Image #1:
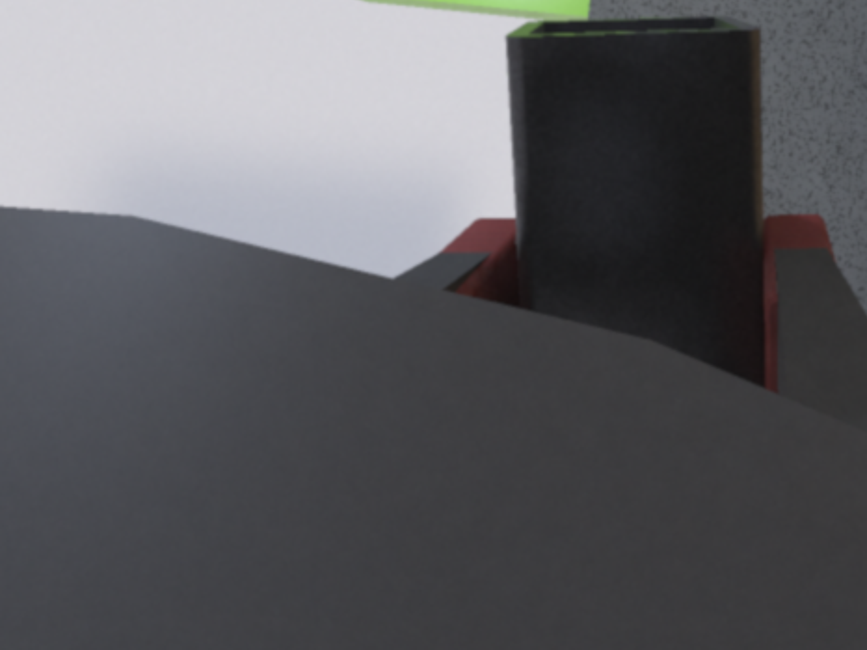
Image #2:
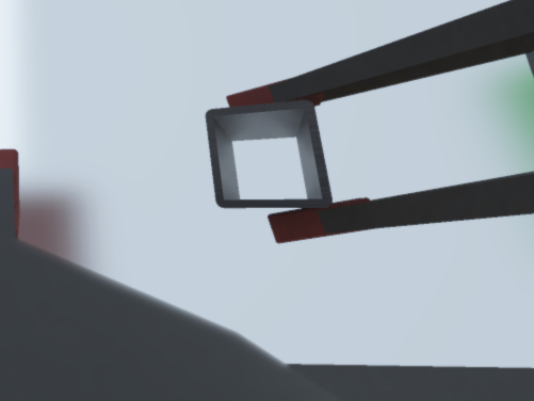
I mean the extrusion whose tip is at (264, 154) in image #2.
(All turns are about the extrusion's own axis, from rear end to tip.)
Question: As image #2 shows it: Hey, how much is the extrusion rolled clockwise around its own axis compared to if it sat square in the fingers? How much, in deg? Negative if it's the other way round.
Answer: 10
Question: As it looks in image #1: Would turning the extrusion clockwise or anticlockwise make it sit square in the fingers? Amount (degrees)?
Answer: 10° clockwise
